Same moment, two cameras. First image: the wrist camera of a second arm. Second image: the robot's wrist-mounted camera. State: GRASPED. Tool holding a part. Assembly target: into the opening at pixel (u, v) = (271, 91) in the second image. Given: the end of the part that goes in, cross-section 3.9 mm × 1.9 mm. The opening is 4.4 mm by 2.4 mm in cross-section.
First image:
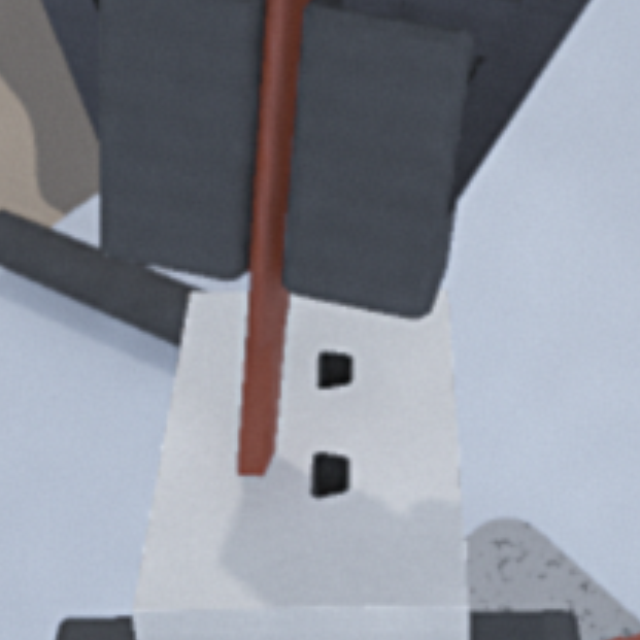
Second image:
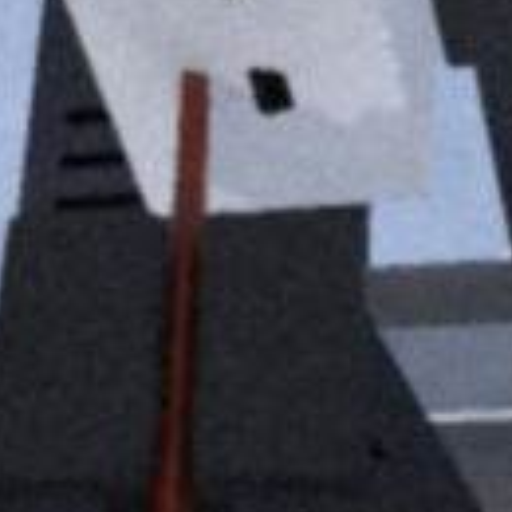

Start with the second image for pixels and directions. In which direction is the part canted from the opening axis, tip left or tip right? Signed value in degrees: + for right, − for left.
-5

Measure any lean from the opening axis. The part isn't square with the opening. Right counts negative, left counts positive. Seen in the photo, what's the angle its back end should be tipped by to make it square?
5°

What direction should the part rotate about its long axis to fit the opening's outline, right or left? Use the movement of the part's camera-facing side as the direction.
left

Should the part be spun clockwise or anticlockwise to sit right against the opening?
anticlockwise

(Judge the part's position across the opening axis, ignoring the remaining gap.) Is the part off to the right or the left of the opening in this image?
The left

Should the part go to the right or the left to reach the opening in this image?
The right

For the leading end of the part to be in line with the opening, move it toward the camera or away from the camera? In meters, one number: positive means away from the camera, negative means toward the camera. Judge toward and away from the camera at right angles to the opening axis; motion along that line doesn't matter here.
-0.0007

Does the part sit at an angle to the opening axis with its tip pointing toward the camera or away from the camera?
away
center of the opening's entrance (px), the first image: (330, 474)
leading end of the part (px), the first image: (257, 461)
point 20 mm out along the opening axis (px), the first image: (319, 217)
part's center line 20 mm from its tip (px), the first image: (277, 196)
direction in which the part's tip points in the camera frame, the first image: [-0.12, 0.83, 0.54]
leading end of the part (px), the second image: (195, 90)
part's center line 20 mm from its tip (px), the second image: (183, 328)
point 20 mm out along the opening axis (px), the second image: (235, 345)
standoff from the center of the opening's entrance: 0.0003 m
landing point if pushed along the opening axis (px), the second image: (196, 86)
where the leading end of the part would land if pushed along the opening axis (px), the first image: (257, 465)

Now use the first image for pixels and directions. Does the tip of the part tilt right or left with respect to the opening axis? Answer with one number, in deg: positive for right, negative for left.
-7

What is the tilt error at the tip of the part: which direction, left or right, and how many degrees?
Left, 7°
